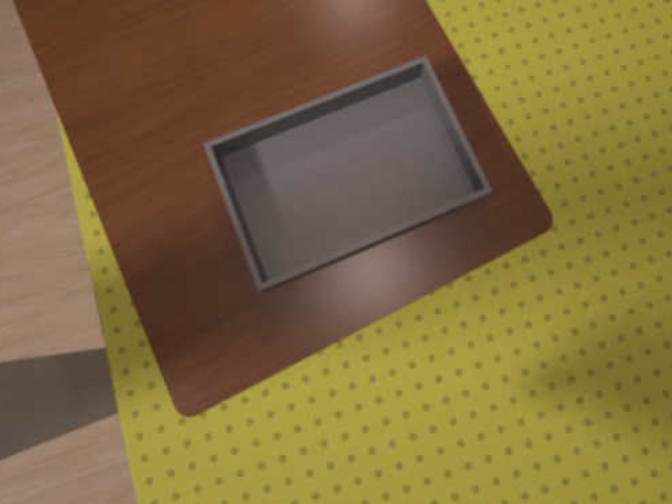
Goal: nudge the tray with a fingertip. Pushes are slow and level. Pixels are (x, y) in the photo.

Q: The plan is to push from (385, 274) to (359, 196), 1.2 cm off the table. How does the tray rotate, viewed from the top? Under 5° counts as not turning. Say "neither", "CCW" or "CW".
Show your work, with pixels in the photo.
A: In the photo, it goes mostly up.
The center of mass is at (348, 174).
The push's line passes through the center of mass.
Pushing up, through the center of mass, slides it with almost no turn.
Answer: neither
